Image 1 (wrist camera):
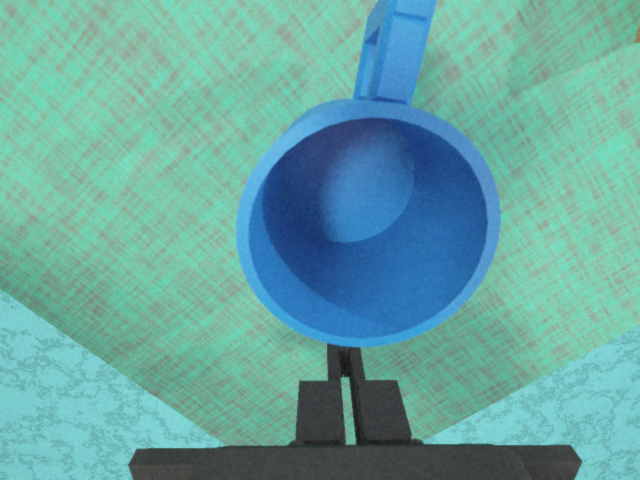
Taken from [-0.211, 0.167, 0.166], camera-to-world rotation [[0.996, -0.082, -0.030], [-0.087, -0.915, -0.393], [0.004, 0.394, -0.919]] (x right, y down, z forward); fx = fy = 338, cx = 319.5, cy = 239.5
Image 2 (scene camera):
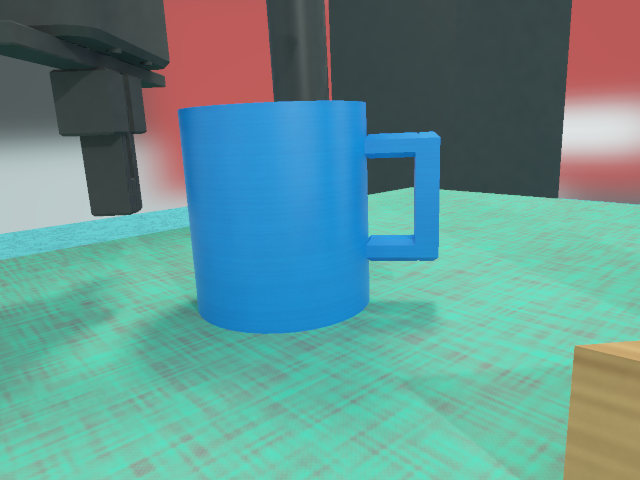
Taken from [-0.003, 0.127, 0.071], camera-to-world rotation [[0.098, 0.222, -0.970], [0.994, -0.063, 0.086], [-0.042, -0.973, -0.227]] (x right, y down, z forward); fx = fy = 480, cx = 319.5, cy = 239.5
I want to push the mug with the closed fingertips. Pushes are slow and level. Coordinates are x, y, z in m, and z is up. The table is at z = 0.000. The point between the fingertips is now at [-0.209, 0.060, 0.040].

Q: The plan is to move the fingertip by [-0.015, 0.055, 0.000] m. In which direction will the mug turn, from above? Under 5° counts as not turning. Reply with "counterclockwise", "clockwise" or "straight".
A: clockwise
